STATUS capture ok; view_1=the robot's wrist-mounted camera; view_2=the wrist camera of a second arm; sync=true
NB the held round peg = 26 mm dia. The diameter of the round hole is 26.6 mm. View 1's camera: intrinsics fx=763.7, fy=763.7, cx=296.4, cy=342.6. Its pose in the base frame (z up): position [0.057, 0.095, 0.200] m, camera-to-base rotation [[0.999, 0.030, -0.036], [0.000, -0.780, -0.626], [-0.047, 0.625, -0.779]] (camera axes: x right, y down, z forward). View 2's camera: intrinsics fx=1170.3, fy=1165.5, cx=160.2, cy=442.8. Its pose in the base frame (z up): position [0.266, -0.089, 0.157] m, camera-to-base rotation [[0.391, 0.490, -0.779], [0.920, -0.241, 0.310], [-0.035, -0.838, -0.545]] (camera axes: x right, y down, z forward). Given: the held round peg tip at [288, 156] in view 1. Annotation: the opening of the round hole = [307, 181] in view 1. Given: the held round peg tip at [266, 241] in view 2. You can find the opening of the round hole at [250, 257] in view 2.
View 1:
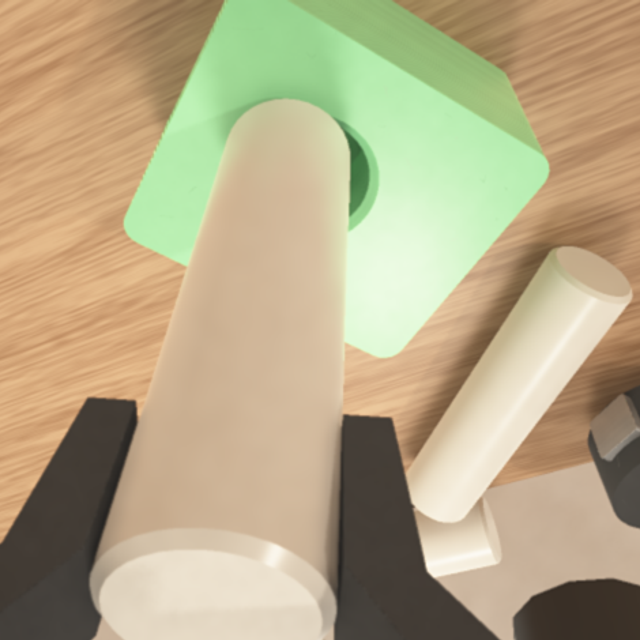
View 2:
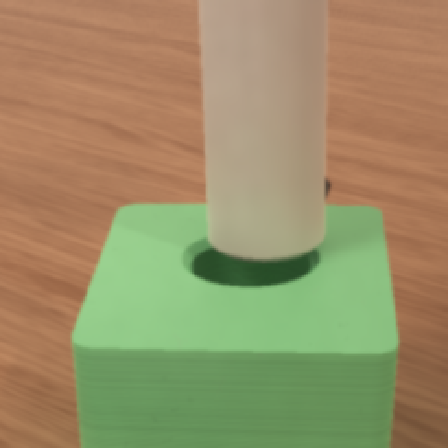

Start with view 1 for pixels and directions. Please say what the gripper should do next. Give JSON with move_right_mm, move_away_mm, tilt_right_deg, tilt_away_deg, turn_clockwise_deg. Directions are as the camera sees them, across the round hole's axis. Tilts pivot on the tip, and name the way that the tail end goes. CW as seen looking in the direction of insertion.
{"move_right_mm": 4.8, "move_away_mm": 5.7, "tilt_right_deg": 1, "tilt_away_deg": -1, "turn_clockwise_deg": 0}
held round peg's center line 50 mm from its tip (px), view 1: [264, 298]
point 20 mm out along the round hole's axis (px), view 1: [304, 229]
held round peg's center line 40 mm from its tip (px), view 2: [264, 60]
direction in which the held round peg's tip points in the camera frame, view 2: [0.06, 0.84, 0.54]
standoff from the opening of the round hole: 1.0 mm
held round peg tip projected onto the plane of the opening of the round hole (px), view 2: [266, 245]
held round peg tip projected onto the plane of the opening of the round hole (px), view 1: [288, 154]
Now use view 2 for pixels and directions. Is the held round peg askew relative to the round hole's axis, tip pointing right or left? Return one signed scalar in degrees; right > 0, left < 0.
2
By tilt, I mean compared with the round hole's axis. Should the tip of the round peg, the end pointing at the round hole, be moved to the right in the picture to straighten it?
No
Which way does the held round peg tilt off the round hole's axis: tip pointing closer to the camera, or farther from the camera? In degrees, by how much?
closer, 1 degree
